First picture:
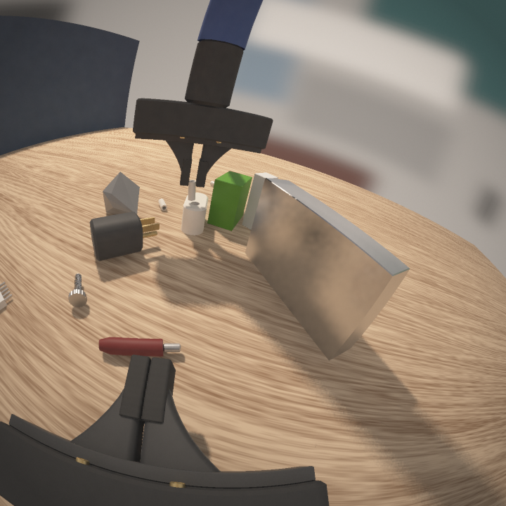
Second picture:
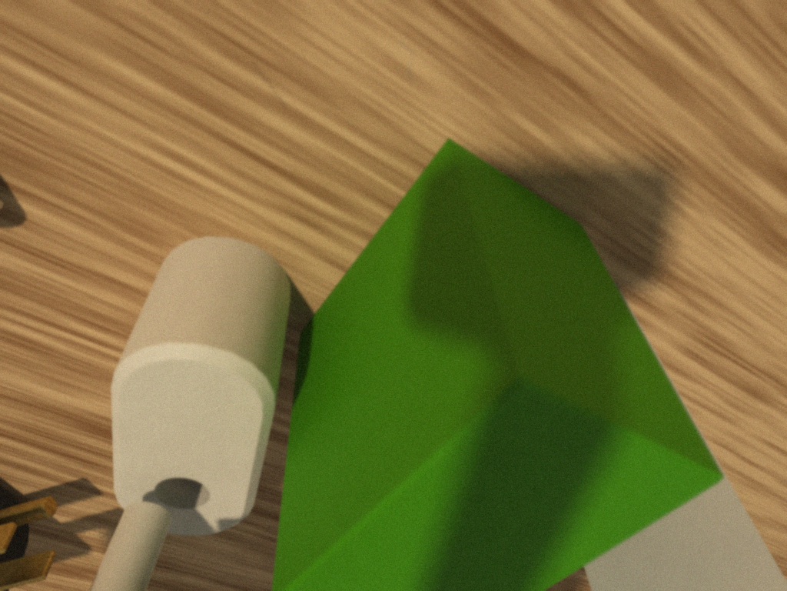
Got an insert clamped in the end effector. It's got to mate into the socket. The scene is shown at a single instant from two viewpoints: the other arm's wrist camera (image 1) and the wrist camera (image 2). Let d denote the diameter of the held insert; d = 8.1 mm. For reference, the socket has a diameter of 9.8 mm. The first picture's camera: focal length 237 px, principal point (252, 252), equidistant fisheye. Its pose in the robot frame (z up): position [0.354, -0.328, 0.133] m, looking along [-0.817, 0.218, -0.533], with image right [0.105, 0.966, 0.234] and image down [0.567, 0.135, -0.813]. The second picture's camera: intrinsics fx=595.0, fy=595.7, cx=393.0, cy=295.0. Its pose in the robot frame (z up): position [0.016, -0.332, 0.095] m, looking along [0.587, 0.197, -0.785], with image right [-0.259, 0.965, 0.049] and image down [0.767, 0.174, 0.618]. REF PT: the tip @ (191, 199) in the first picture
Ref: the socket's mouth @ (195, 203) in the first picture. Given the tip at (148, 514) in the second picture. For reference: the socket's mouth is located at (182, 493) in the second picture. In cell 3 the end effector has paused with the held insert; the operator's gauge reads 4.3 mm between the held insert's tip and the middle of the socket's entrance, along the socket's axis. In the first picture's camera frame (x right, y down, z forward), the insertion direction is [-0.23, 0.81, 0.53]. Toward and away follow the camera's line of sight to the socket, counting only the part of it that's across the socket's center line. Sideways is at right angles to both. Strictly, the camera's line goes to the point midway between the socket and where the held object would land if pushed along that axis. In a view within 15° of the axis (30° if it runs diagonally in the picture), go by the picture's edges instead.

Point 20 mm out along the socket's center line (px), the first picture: (197, 186)
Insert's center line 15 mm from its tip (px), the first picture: (192, 186)
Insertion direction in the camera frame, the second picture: [-0.05, -0.62, 0.78]
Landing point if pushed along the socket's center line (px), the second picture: (155, 493)
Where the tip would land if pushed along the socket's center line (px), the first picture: (191, 203)
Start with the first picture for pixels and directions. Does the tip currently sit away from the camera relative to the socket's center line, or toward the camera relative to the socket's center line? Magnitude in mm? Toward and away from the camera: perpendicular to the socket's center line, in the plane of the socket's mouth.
Toward, 0.4 mm
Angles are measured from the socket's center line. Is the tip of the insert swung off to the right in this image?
Yes.
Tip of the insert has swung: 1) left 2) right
2
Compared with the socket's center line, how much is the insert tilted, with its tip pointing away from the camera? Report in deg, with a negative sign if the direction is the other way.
0
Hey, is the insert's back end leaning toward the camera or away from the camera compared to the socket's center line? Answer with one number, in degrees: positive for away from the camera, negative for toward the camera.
0
